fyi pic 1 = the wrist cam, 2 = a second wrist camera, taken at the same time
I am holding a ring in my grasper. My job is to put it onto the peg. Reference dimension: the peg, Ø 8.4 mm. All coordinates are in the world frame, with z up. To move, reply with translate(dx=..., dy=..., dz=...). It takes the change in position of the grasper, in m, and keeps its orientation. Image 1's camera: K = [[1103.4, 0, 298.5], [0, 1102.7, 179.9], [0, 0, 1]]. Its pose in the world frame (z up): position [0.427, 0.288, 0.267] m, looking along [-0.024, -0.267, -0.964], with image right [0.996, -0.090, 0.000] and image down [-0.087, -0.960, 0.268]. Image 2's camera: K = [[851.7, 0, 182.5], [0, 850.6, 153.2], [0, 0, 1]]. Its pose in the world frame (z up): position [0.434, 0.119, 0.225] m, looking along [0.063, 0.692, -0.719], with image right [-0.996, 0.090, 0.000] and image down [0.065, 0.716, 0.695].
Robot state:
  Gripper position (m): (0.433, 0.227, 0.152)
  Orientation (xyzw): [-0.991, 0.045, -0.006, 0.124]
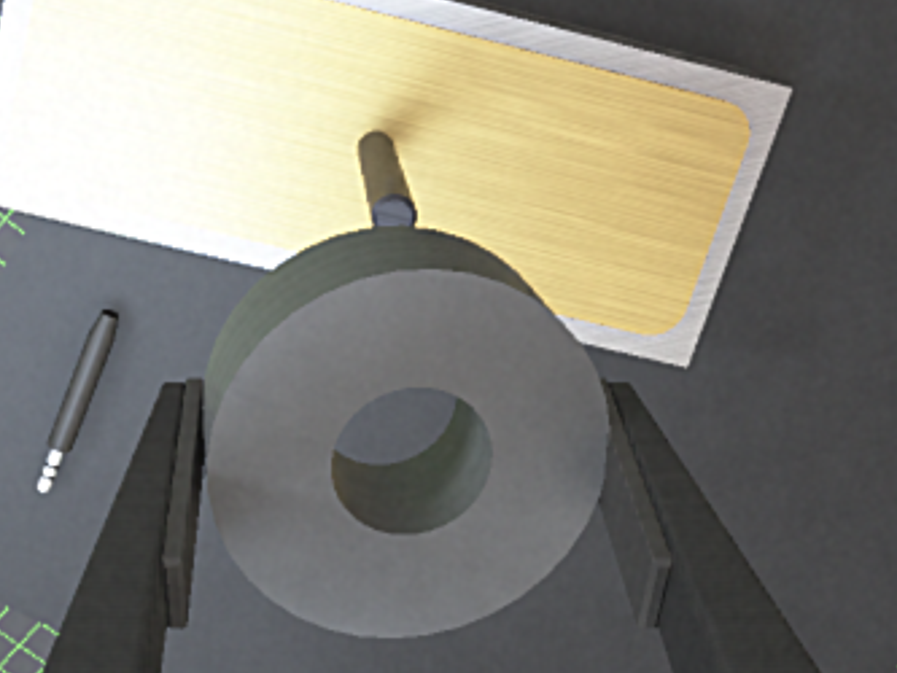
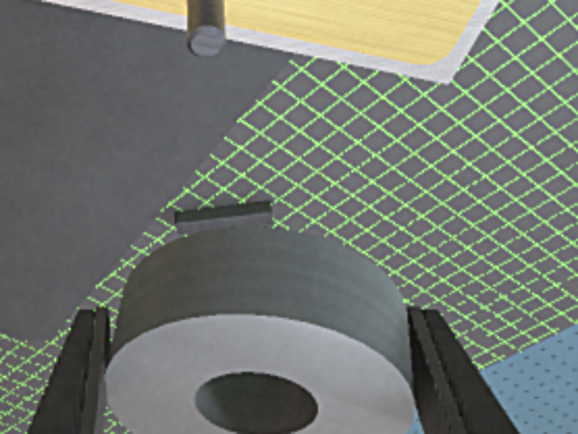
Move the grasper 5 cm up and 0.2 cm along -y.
translate(dx=0.000, dy=-0.002, dz=0.050)
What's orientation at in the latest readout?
[-0.991, 0.045, -0.006, 0.124]
